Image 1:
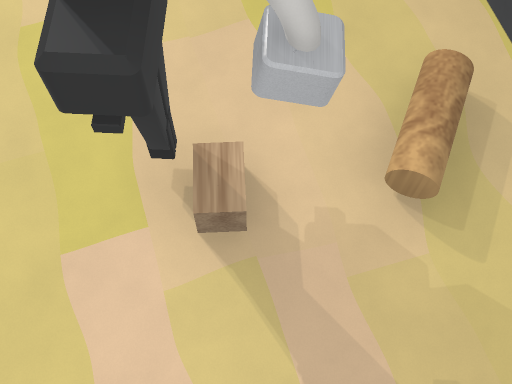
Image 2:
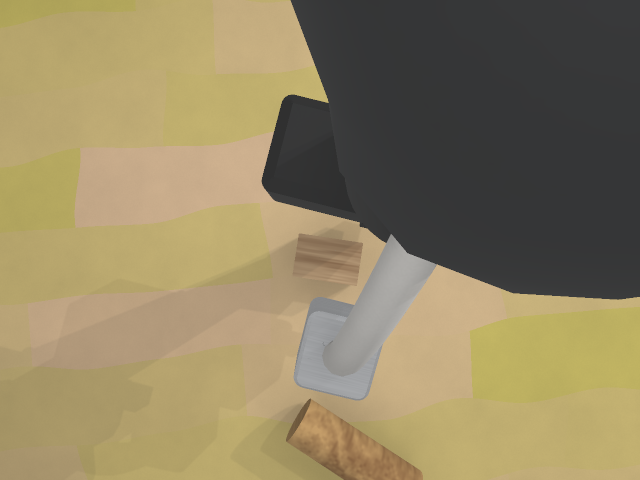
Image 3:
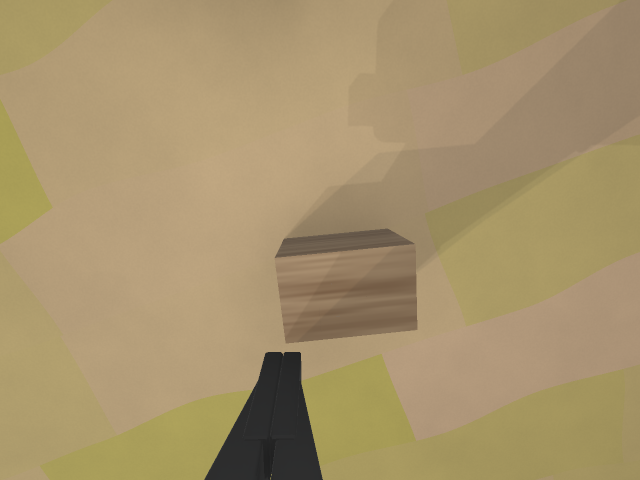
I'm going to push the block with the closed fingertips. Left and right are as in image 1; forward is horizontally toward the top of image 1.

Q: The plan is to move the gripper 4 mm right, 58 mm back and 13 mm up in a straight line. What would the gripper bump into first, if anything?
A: Nothing
